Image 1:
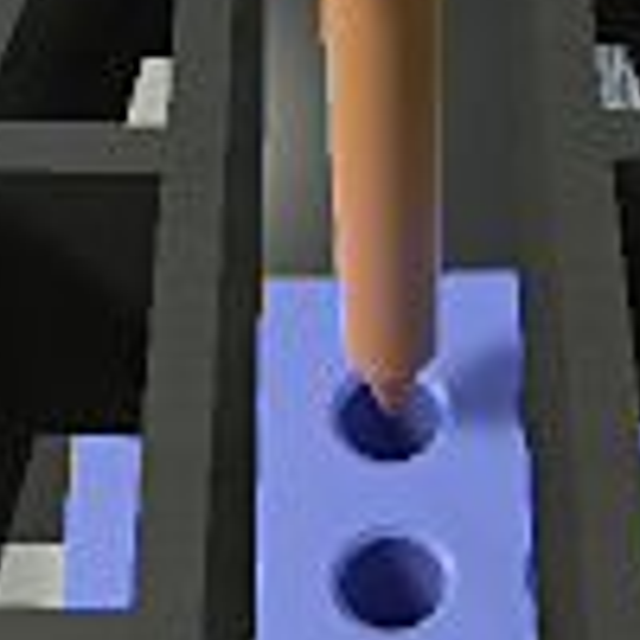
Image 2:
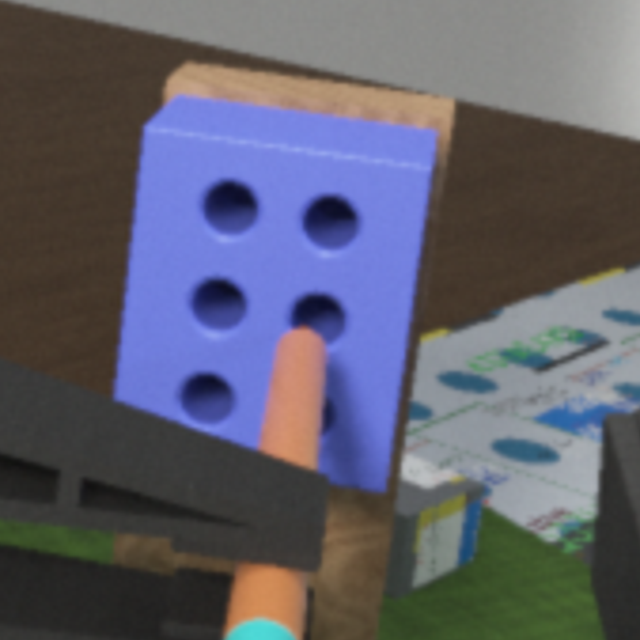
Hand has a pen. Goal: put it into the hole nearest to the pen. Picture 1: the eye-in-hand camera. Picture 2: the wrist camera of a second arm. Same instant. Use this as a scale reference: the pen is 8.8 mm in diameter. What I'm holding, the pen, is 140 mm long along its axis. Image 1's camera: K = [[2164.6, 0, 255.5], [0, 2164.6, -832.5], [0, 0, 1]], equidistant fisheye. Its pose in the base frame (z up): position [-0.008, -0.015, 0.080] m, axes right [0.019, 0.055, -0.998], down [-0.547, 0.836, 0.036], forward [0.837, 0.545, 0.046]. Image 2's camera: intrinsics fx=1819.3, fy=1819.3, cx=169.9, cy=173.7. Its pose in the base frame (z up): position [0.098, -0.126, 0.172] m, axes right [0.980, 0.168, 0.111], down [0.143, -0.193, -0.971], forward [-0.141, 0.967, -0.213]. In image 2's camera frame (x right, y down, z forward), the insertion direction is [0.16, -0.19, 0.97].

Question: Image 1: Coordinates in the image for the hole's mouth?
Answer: (390, 413)
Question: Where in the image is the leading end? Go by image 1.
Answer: (391, 413)
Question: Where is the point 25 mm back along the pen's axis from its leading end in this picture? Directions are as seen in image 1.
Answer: (389, 286)
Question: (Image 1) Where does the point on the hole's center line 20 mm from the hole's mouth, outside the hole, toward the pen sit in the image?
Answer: (389, 327)
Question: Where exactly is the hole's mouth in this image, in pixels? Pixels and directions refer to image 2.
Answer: (317, 322)
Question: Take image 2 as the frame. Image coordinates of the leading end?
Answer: (304, 328)
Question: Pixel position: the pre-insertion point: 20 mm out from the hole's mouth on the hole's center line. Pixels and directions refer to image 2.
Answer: (306, 355)
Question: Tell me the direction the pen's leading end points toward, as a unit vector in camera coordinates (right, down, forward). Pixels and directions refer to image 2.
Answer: [0.11, -0.20, 0.97]
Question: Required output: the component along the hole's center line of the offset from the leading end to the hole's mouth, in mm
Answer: 4.3
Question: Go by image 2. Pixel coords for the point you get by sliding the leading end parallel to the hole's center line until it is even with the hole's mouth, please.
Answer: (306, 321)
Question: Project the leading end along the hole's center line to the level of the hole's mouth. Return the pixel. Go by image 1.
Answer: (391, 430)
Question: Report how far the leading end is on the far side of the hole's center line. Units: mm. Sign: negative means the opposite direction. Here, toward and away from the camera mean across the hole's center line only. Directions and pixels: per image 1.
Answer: -1.9
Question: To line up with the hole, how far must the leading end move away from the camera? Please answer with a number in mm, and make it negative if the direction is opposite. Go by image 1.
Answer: 1.9
